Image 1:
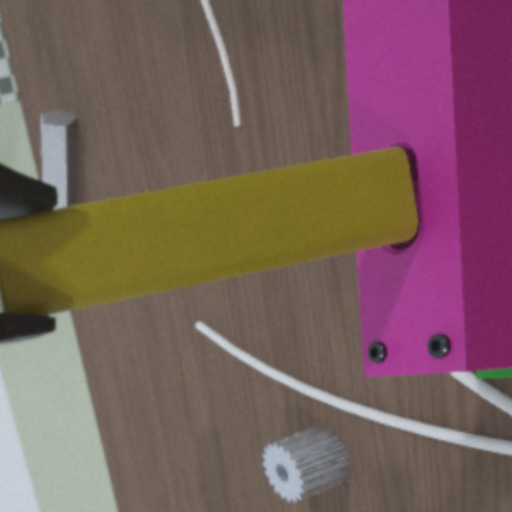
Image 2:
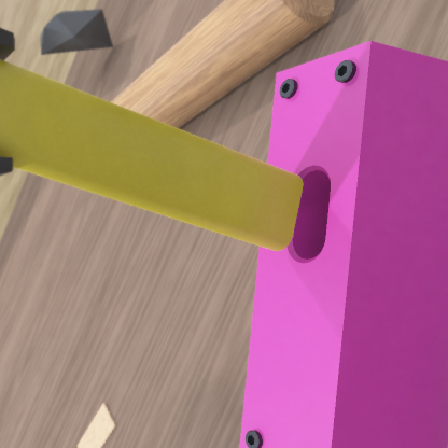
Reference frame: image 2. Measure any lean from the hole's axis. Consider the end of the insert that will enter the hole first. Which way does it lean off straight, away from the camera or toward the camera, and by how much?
Away from the camera, 3°
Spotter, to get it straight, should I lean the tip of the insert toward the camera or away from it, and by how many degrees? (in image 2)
Toward the camera, 3°
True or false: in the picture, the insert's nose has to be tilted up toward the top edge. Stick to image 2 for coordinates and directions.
True
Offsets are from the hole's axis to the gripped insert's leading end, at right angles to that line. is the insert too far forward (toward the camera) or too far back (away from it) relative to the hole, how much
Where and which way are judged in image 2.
too far back, 4 mm
